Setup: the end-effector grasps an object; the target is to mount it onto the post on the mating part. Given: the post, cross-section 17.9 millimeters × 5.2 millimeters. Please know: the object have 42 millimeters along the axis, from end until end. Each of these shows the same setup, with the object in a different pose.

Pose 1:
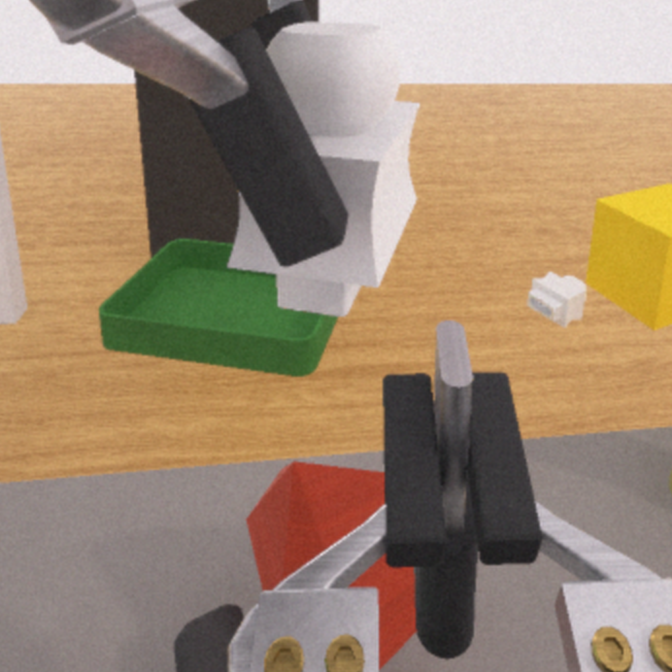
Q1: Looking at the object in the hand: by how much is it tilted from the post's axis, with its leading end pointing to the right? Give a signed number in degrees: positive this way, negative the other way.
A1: -0.5
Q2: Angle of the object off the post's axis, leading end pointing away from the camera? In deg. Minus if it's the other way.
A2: -0.3
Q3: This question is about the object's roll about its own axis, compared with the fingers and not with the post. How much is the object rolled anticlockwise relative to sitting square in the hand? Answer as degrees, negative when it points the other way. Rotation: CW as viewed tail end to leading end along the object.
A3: -11.7
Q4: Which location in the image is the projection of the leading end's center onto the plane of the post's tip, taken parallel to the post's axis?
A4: (335, 348)

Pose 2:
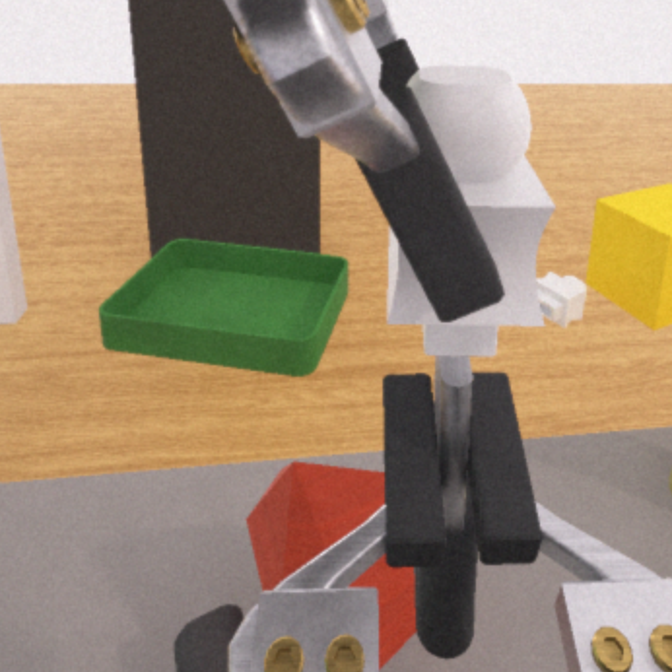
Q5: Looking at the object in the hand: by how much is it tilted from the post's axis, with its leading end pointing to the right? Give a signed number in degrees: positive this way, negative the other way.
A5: 0.0
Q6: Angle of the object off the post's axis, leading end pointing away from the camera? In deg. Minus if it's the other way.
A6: -0.1
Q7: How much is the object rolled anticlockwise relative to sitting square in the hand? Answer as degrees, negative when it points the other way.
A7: 0.0
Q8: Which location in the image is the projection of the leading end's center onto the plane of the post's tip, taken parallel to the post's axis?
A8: (451, 351)

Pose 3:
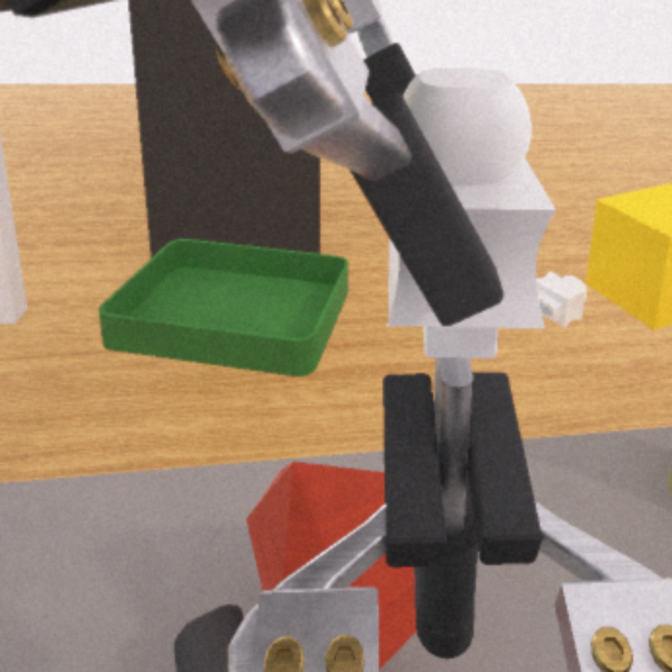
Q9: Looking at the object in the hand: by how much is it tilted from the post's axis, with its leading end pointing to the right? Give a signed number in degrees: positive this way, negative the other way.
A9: 0.0
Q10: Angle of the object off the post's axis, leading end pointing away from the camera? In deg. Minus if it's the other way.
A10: 0.0
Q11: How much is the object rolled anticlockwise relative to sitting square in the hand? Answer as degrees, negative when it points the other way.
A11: 0.0
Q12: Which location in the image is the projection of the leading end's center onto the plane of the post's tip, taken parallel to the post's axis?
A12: (452, 351)

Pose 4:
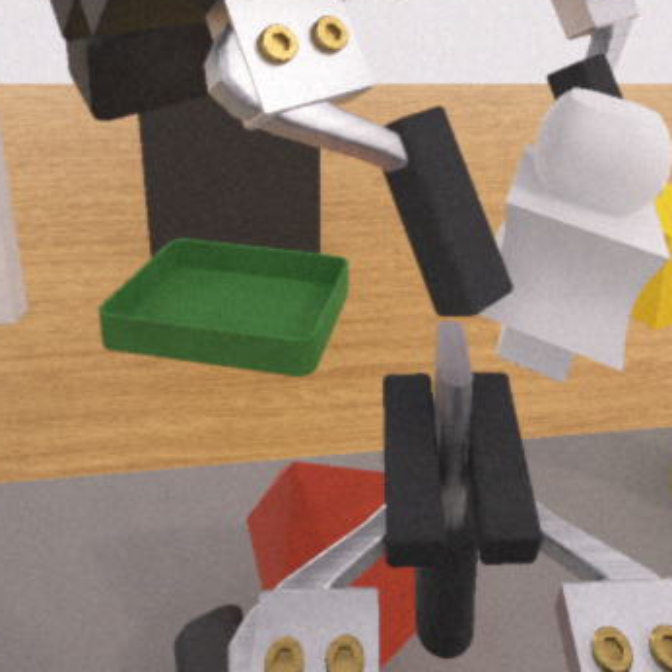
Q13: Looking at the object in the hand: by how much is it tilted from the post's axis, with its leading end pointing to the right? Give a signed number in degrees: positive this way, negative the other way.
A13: -12.8
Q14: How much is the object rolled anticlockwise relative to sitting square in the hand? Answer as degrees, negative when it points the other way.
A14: 30.5
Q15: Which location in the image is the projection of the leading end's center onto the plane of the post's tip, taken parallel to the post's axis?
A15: (532, 352)

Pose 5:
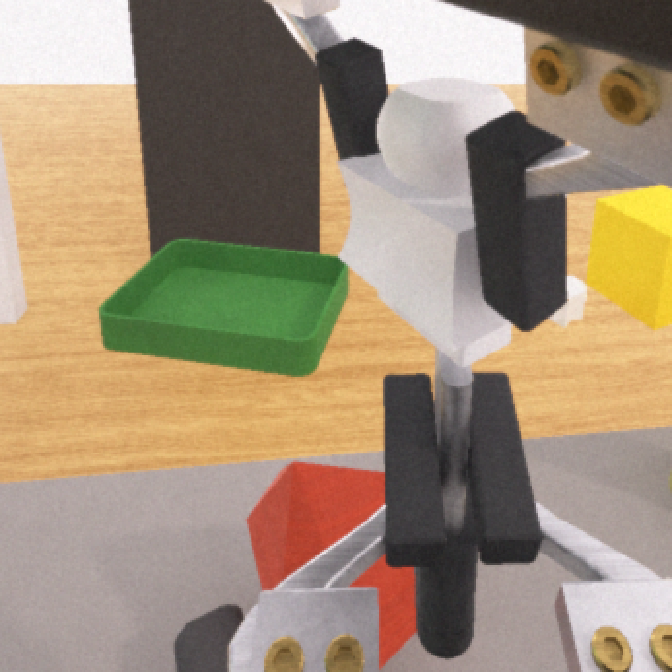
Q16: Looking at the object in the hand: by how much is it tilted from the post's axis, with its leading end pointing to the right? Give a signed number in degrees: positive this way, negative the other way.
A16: -0.1
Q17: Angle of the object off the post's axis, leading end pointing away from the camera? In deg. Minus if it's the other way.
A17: 0.9
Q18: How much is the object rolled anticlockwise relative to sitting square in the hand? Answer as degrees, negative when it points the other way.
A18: 0.6
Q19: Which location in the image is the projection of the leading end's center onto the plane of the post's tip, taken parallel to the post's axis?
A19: (438, 347)

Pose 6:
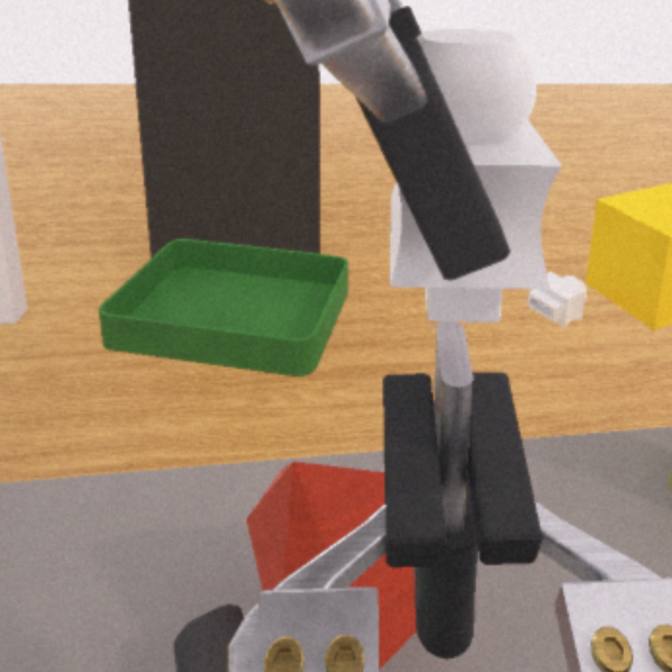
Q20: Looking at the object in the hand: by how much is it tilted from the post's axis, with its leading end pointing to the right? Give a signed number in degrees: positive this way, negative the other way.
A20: 0.0
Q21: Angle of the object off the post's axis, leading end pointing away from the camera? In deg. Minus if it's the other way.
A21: 0.0
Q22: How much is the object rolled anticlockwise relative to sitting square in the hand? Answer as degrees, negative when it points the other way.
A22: 0.0
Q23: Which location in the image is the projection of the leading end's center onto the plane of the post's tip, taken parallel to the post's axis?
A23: (453, 351)

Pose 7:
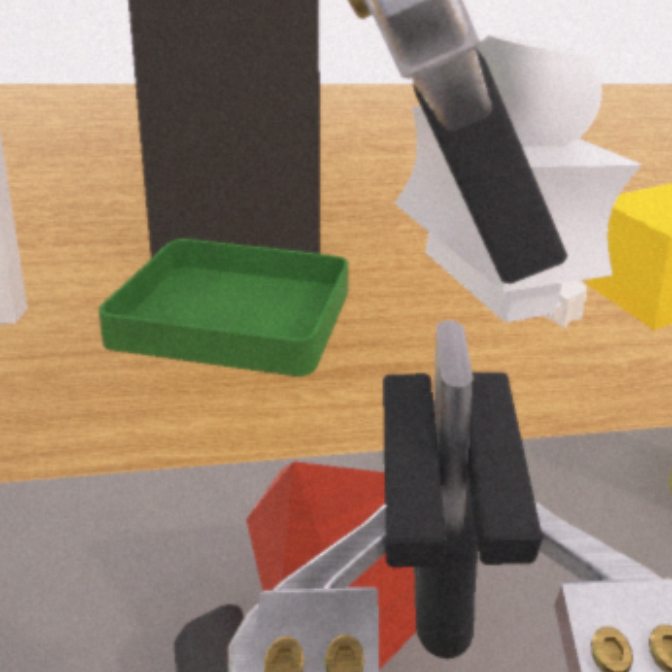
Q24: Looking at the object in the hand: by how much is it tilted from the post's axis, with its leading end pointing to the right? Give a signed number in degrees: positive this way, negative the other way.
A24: -8.1
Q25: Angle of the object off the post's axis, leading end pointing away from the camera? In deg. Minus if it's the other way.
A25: -4.3
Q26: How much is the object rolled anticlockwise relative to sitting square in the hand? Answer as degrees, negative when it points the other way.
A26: 29.0
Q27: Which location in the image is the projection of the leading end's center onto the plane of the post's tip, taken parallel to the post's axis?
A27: (481, 343)

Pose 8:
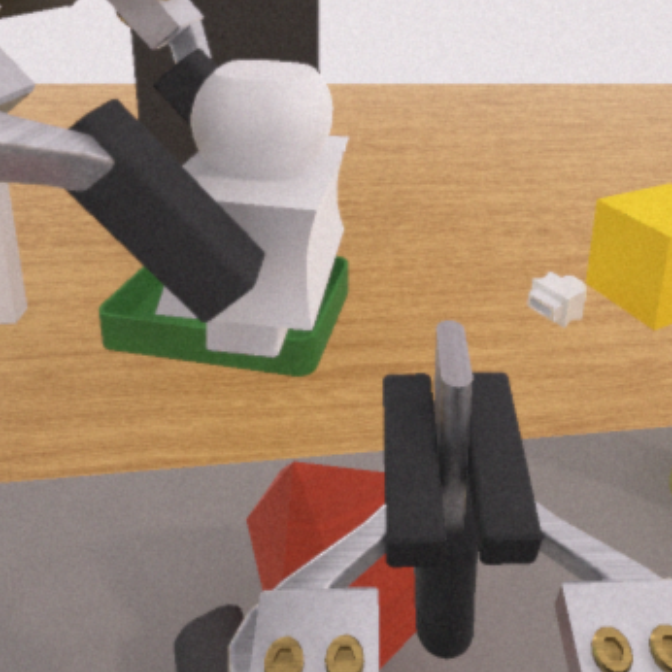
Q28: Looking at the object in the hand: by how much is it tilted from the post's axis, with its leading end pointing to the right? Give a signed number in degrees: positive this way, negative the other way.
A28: -3.5
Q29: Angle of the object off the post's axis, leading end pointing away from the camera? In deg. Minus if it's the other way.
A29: 0.4
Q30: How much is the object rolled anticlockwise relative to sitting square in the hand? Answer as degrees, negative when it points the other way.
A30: -5.8
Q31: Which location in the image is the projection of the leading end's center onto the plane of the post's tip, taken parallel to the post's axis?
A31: (264, 352)
